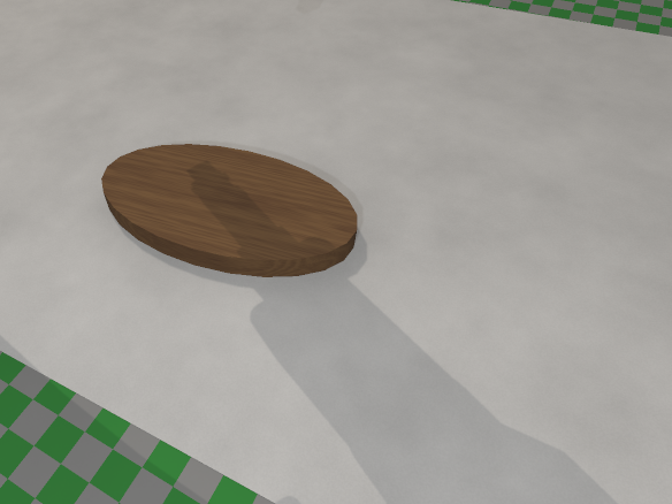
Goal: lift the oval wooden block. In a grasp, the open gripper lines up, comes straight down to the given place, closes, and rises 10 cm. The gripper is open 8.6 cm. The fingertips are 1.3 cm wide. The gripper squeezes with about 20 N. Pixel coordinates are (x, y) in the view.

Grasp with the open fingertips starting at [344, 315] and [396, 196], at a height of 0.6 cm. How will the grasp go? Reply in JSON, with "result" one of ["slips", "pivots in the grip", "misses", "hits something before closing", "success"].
{"result": "misses"}
